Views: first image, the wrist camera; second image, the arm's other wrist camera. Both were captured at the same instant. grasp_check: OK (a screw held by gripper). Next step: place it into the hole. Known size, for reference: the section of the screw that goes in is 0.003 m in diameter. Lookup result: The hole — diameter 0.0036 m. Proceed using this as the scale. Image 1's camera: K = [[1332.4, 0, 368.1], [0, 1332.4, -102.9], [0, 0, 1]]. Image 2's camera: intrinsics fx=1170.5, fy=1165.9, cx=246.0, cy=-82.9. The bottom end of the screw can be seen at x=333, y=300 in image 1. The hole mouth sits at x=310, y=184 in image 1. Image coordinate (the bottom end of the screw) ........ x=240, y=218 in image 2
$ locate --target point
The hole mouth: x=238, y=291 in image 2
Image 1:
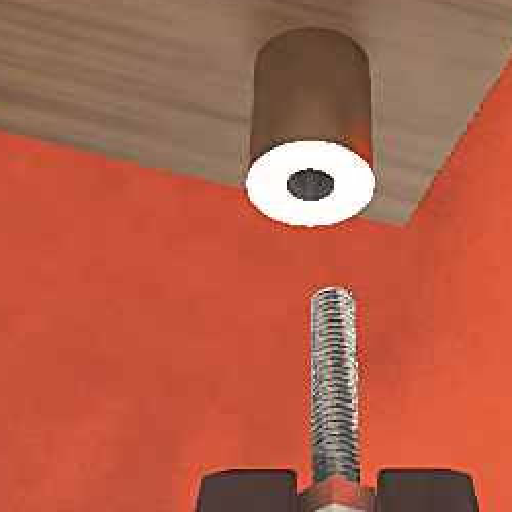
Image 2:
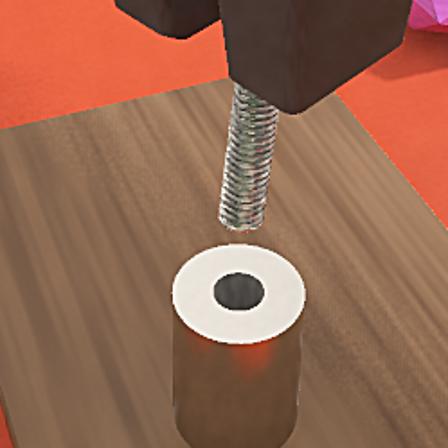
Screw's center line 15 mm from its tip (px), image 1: x=336, y=498
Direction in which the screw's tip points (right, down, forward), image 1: [-0.04, -0.51, 0.86]
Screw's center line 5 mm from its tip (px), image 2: x=249, y=154
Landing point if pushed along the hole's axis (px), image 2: x=237, y=316
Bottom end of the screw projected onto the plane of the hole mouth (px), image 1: x=332, y=199
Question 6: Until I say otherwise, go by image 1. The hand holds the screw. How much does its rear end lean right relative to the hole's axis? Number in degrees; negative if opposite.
1
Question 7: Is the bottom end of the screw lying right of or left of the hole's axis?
Right
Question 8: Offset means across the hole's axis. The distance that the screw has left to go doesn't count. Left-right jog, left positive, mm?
2 mm
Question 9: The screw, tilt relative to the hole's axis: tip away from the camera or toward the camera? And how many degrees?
Away, 6°
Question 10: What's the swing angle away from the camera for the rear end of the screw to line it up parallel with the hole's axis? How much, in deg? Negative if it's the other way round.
6
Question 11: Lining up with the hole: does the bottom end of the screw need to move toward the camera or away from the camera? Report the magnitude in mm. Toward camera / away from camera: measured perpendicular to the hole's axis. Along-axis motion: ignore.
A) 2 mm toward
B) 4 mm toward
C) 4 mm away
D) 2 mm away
A
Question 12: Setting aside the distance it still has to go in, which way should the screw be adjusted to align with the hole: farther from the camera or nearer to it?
Nearer
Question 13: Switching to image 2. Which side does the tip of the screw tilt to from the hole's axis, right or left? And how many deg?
Left, 5°
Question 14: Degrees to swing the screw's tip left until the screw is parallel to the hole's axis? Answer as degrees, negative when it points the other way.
-5
